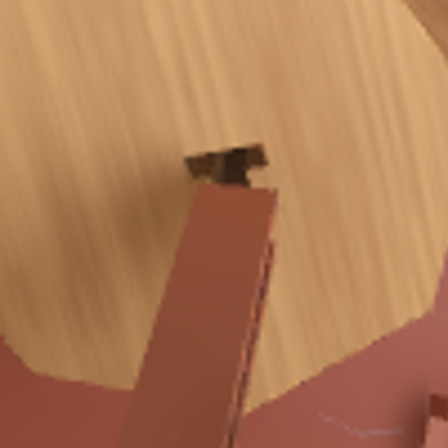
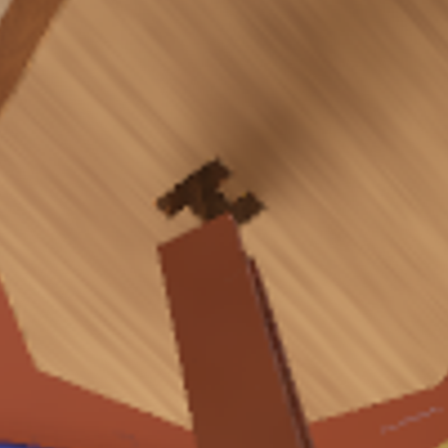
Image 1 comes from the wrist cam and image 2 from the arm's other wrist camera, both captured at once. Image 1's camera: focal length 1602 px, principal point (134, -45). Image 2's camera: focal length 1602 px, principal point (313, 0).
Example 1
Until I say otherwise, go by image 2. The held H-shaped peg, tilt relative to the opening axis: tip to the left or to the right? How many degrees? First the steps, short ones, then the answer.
Tip at (209, 259)
30 mm back along its center line: (242, 391)
If it were straight, that would be at (227, 403)
The difference has a component of 17.3 px to the right
At about 8.9 px/mm, that's 17.3 / 8.9 = 1.9 mm
Its back end leans asin(1.9 / 30) = 4° that way, so its tip points to the left
Final answer: Left, 4 deg
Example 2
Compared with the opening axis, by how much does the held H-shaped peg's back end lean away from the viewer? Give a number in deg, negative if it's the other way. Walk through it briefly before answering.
If it were straight, the held H-shaped peg would be seen about 33° from end-on
It's seen about 30° from end-on
Its back end leans 33 - 30 = 3° toward the viewer, so its tip points away from the viewer
Final answer: -3
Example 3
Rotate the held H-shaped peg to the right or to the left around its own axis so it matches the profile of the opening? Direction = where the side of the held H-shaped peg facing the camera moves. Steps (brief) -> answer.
Across its tip, its midline runs from (173, 276) to (245, 242)
Matched to the opening, that would run from (178, 283) to (240, 235)
So it's rolled about 14° to the right
Final answer: Left
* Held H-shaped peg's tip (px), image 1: (236, 221)
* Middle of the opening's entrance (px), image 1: (231, 186)
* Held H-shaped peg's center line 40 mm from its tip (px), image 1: (189, 408)
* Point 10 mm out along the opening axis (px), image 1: (227, 221)
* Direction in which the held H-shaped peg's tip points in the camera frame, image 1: [0.19, -0.35, 0.92]
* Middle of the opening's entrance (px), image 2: (209, 206)
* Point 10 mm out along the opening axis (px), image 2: (214, 245)
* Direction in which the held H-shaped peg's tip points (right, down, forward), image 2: [-0.19, -0.34, 0.92]
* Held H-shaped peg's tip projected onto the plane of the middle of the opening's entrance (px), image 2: (203, 214)
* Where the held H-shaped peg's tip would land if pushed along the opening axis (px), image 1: (241, 181)
